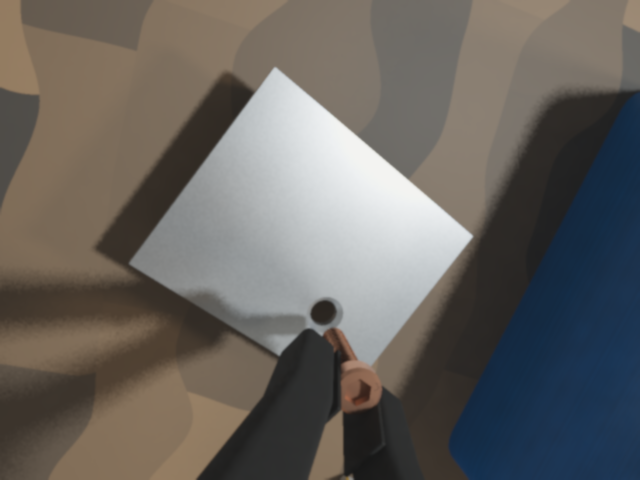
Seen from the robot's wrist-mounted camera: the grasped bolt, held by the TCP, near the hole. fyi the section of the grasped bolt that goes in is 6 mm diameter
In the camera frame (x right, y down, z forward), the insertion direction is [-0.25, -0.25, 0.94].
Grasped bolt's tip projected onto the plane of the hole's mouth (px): (321,320)
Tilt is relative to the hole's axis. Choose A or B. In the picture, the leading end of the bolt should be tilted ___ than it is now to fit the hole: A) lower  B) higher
B
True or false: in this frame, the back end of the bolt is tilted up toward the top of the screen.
True
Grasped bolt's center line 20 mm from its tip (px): (347,369)
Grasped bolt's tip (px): (333,338)
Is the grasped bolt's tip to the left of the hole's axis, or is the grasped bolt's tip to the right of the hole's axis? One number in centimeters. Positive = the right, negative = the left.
-0.10
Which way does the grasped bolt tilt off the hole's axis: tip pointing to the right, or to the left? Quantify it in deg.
7° right
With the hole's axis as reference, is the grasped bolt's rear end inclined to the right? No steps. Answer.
No
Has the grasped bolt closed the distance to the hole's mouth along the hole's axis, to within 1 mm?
No
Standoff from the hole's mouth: 1.17 cm
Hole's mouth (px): (324,314)
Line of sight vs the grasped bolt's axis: 21°
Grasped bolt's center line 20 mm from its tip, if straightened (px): (359,379)
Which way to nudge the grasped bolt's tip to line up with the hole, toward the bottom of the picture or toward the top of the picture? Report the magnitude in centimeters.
0.13 cm up
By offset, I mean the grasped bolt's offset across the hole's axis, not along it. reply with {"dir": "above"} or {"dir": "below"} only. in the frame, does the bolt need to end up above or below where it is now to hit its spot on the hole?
{"dir": "above"}
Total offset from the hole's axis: 0.17 cm
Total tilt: 10°
